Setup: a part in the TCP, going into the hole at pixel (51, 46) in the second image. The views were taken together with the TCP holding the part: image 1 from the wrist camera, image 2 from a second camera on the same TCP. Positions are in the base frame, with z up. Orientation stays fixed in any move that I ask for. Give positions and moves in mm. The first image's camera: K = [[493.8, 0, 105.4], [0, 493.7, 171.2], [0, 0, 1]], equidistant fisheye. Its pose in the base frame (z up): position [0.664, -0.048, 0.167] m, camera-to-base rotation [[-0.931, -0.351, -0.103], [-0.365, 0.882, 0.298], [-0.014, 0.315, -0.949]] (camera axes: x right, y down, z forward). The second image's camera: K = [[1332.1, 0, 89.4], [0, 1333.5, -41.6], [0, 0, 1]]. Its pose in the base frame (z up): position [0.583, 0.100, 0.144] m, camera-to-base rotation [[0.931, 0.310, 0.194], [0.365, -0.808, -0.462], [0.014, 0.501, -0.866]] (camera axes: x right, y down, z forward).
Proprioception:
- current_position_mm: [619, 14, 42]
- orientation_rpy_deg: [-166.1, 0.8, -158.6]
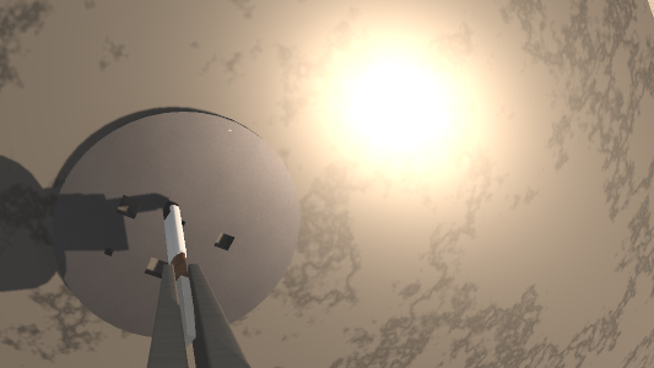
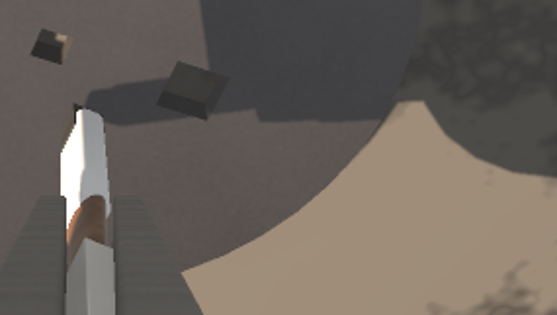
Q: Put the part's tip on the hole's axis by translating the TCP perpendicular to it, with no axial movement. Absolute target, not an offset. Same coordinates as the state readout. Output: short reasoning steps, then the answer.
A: Now at [619, 14, 42]
Move by [-7, 7, 0]
x: 619 - 7 = 612
y: 14 + 7 = 21
z: 42 + 0 = 42
Answer: [612, 21, 42]
